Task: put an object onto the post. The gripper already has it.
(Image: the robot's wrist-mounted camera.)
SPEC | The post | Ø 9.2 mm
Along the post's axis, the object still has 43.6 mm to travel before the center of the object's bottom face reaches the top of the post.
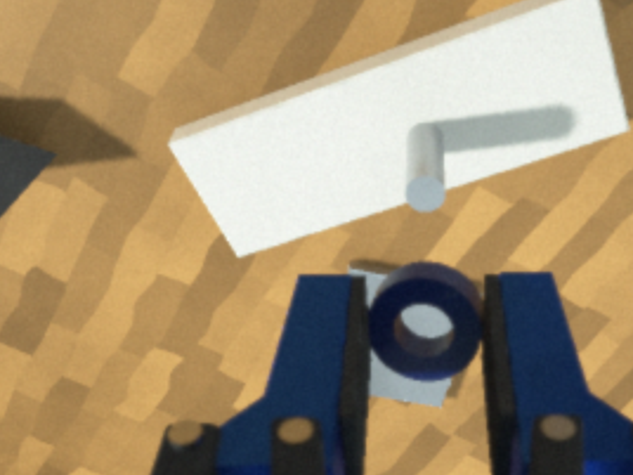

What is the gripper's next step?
Swing the object's rear end 8.0 degrees right and 11.2 degrees away from the camera, pivoting on its leading end. Then slide it straight on.

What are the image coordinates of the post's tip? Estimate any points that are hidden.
(425, 194)

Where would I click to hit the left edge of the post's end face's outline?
(405, 194)

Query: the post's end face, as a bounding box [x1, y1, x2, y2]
[405, 176, 445, 211]

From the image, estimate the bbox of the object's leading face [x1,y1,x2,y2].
[373, 260, 484, 360]

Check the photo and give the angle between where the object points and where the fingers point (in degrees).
13.7

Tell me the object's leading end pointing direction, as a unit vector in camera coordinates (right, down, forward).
[0.13, -0.49, 0.86]

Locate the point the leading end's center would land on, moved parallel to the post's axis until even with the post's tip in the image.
(427, 192)

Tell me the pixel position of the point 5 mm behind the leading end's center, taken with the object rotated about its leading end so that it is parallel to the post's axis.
(429, 329)

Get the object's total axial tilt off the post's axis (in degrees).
13.7
